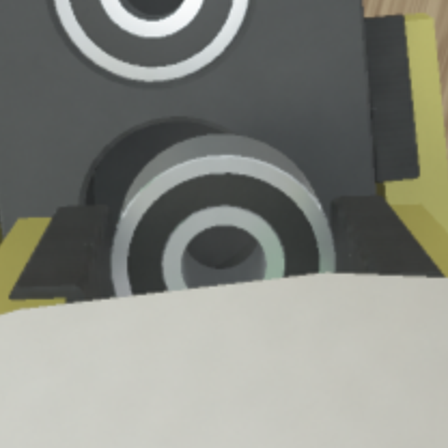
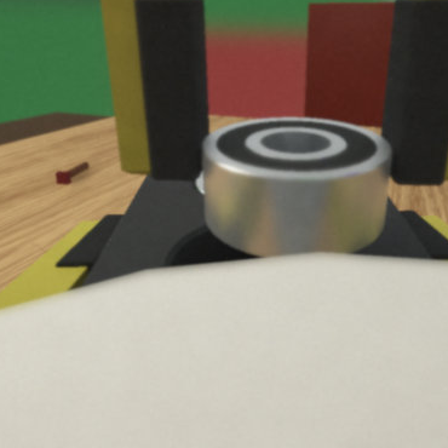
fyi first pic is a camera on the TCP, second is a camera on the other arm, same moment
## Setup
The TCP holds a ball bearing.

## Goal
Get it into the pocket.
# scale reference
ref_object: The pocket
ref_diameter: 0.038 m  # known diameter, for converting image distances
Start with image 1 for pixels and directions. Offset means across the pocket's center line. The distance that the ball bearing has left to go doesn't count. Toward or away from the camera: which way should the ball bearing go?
Away from the camera
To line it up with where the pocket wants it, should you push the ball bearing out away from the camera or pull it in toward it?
Push out
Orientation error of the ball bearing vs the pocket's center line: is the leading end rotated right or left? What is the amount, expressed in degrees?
0°
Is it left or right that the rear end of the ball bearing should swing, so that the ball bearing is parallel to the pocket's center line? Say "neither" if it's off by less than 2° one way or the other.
neither
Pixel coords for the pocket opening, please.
[178, 215]
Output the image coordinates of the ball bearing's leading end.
[220, 232]
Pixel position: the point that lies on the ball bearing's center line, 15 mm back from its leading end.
[223, 264]
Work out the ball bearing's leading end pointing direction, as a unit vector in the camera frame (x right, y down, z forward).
[-0.03, -0.19, 0.98]
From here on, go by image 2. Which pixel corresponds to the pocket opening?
[256, 259]
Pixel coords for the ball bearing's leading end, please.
[293, 210]
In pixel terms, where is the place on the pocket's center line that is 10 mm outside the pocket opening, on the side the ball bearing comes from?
[255, 219]
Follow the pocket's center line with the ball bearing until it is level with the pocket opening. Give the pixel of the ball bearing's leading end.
[292, 258]
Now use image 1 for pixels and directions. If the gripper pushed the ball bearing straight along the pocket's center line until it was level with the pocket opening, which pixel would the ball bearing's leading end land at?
[219, 211]
